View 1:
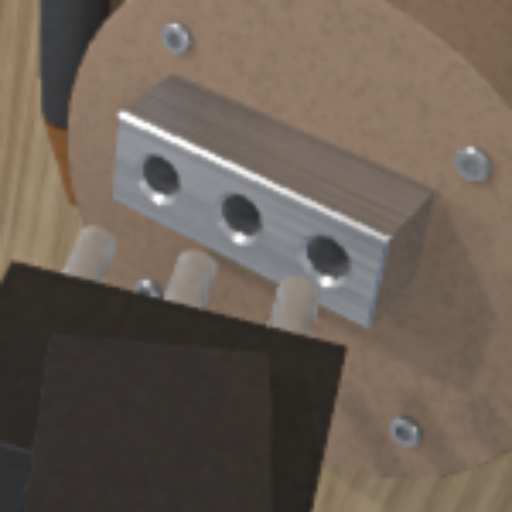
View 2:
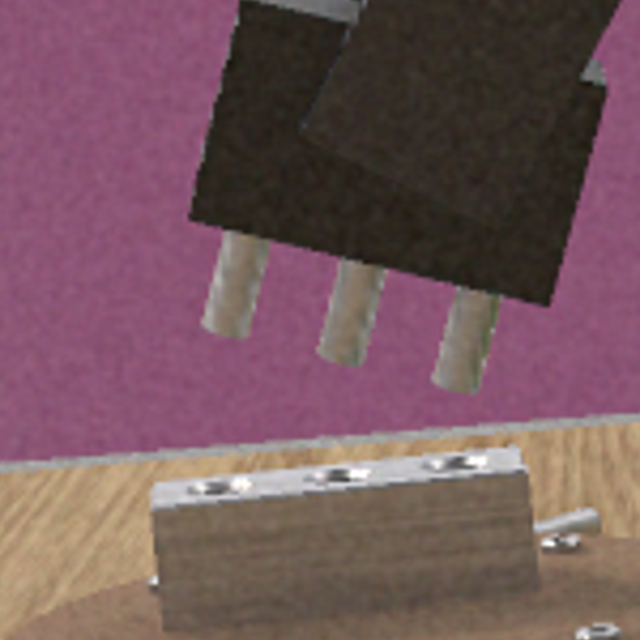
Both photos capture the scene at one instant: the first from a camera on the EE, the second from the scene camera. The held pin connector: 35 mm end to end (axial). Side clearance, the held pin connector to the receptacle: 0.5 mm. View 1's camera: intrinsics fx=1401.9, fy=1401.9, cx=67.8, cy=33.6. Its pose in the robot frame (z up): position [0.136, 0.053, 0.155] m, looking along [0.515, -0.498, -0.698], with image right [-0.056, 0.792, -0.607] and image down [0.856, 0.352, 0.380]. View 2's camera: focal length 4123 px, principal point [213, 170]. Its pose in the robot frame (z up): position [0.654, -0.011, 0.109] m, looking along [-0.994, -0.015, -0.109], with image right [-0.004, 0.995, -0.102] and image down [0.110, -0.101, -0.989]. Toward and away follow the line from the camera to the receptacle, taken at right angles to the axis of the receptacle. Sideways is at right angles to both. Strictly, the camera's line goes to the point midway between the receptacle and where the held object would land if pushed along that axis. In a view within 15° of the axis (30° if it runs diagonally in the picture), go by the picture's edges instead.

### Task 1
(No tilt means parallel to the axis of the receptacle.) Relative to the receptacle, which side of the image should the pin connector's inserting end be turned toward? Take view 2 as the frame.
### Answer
Right
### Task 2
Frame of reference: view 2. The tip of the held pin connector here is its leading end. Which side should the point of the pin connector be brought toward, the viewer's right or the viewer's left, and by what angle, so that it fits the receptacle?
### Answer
The viewer's right, 19°
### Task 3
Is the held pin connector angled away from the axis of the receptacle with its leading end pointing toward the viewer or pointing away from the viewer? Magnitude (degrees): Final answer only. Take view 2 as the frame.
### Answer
away, 7 degrees
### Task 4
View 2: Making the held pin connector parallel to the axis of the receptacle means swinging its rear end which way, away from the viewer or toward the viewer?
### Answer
away
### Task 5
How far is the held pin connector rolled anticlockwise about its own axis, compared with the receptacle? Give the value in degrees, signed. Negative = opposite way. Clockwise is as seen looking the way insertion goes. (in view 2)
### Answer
-1
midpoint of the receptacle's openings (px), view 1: [238, 218]
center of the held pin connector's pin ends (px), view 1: [197, 265]
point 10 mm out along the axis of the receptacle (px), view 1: [194, 258]
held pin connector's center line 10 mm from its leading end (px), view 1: [175, 328]
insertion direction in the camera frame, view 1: [0.61, -0.38, 0.70]
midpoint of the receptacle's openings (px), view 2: [337, 475]
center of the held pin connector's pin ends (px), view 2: [340, 358]
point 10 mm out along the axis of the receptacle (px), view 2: [327, 378]
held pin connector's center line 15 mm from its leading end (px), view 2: [376, 218]
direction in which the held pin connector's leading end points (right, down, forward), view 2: [-0.23, 0.95, 0.22]
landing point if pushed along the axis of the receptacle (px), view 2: [351, 472]
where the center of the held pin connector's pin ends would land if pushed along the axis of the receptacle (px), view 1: [250, 217]
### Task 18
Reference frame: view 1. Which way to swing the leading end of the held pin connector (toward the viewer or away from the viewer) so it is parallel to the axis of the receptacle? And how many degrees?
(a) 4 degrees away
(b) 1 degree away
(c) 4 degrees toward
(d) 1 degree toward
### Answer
c
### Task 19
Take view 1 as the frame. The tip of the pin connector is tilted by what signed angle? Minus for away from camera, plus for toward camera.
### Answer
-4°
